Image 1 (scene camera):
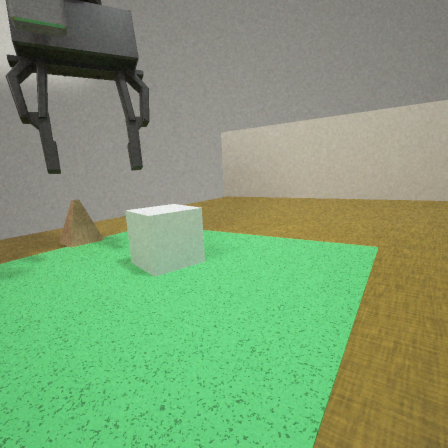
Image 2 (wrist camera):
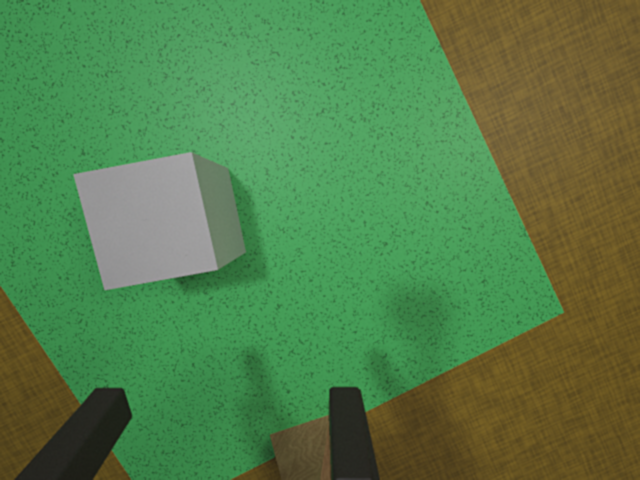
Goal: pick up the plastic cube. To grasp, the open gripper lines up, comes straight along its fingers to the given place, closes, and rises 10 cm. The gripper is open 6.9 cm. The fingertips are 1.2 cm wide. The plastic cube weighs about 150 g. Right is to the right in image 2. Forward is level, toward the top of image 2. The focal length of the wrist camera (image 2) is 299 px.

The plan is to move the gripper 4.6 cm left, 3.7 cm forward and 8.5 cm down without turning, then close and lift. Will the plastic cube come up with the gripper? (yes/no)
yes
